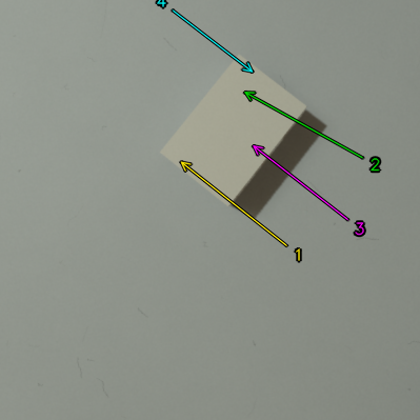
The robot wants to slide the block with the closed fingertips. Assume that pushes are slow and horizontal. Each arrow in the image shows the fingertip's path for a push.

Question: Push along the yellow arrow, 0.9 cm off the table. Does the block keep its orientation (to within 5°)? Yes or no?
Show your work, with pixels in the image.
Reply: The push goes from [286, 245] to [181, 162].
In the image, it goes mostly left.
The center of mass is at [234, 132].
The push's line passes below the center of mass.
Pushing left, below the center of mass, turns it clockwise.
Answer: No
